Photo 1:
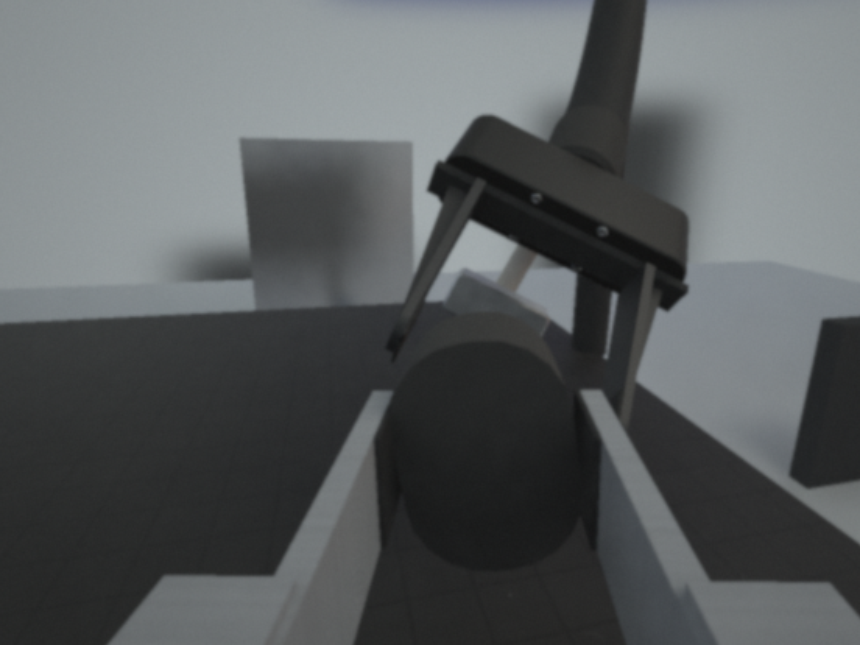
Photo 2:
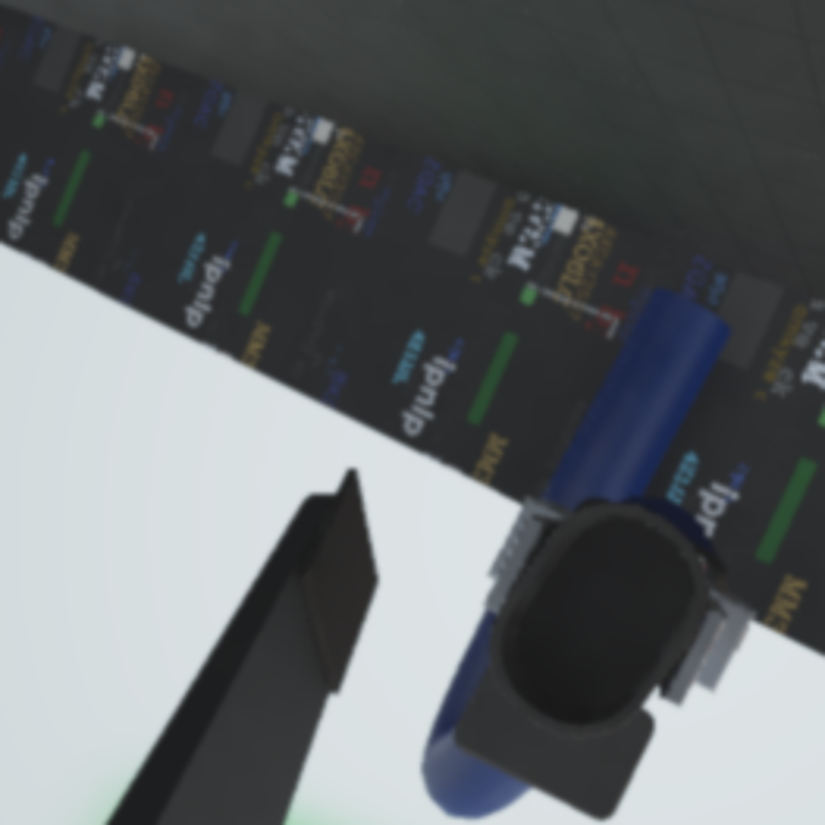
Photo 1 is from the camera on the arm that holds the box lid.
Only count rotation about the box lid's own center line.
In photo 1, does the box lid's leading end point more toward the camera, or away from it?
away
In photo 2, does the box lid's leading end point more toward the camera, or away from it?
toward
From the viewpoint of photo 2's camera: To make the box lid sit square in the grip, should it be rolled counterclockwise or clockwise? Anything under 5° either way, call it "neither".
counterclockwise
